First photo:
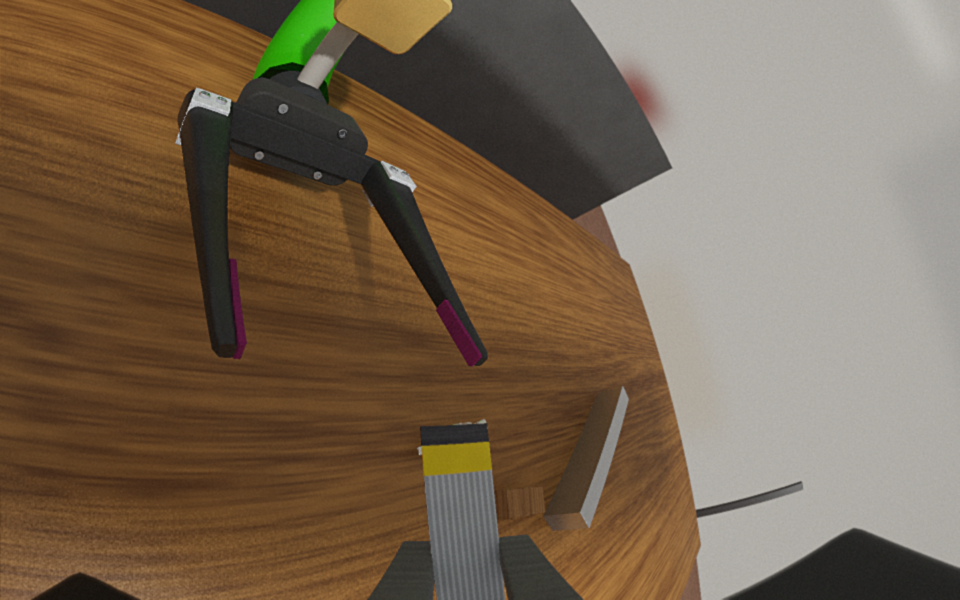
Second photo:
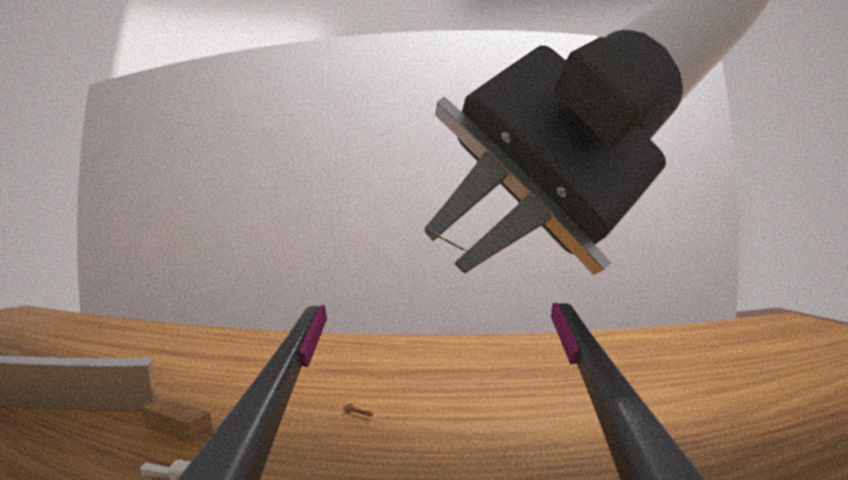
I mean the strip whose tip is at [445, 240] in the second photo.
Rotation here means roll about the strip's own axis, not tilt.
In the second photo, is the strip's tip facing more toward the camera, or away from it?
Toward

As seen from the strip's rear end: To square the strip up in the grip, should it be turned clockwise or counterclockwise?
Counterclockwise

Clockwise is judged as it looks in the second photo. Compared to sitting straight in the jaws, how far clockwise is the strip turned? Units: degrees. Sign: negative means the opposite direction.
-18

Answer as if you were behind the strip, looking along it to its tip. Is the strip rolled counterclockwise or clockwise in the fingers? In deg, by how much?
Clockwise, 18°

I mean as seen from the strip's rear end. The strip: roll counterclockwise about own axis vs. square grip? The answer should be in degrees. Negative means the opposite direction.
-18
